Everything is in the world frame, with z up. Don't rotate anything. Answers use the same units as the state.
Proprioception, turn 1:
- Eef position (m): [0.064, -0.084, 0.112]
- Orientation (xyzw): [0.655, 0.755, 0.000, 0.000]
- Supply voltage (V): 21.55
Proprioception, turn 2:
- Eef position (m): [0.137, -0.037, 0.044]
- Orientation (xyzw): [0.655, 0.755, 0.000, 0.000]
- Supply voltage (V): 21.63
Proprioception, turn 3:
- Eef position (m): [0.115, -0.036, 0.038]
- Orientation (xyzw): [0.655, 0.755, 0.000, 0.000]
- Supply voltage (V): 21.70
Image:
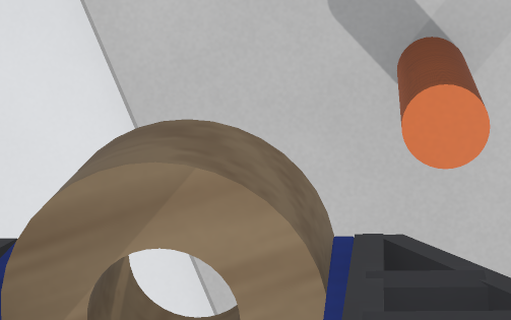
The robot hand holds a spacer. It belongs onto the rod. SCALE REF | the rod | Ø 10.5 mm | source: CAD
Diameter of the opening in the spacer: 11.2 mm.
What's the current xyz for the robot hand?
[0.115, -0.036, 0.038]
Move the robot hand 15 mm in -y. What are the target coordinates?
[0.115, -0.051, 0.038]
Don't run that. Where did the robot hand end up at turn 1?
[0.064, -0.084, 0.112]
